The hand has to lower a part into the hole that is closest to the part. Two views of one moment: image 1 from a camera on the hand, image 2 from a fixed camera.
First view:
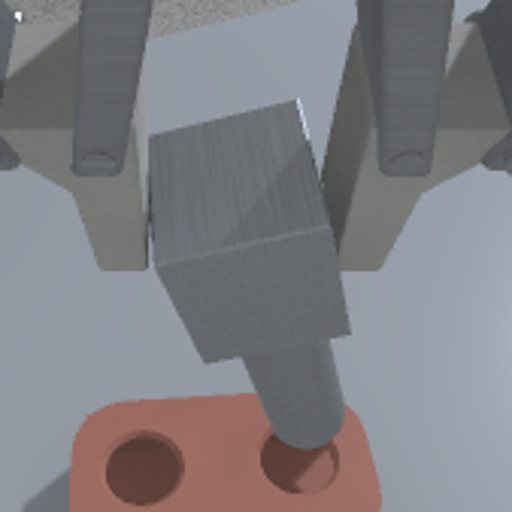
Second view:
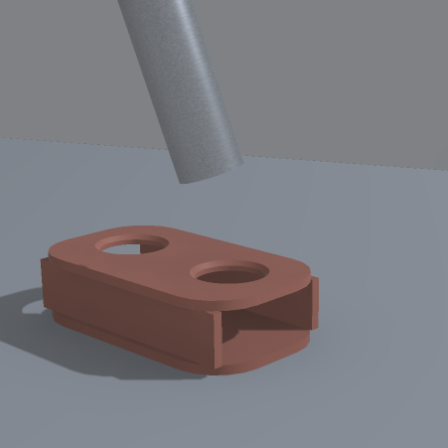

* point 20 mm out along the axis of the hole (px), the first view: [304, 416]
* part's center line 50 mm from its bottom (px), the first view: [274, 313]
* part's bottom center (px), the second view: [211, 172]
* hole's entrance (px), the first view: [297, 457]
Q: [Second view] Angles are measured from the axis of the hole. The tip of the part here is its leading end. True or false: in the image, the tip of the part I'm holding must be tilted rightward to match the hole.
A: False
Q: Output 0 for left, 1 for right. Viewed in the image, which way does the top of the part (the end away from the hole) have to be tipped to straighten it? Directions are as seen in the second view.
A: 1
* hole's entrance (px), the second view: [229, 271]
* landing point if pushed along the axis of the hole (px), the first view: [295, 474]
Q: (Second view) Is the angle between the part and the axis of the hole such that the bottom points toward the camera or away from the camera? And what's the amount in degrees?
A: toward, 4°
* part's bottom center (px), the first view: [306, 411]
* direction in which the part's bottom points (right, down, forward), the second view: [0.30, 0.92, 0.26]
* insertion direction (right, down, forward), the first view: [0.00, 0.74, 0.67]
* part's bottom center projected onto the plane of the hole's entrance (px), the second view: [213, 274]
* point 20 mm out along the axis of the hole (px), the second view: [228, 205]
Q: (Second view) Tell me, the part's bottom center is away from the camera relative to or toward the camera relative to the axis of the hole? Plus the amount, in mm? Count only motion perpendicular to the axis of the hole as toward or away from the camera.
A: toward, 3 mm
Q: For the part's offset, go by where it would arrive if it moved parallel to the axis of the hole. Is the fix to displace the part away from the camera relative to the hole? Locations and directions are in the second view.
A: Yes
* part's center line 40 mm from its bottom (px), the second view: [166, 34]
